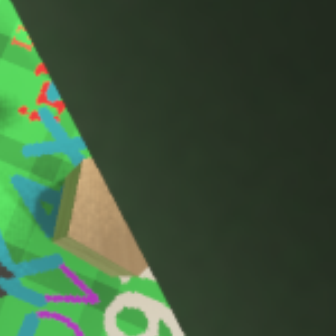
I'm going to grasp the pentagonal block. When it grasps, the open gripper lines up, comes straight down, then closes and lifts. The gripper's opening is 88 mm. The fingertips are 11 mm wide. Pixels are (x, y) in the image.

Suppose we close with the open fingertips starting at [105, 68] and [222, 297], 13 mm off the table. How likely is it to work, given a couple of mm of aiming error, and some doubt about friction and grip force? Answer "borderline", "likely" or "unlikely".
borderline
